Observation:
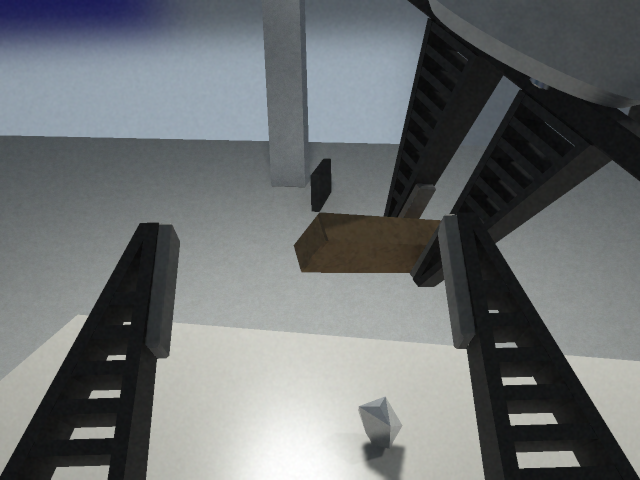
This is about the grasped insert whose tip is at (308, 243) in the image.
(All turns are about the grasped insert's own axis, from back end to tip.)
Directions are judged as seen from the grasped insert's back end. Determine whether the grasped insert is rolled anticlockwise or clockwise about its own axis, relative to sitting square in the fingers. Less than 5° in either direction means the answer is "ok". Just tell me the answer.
Anticlockwise

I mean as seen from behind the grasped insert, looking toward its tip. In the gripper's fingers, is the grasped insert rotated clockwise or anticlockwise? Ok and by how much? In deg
17° anticlockwise
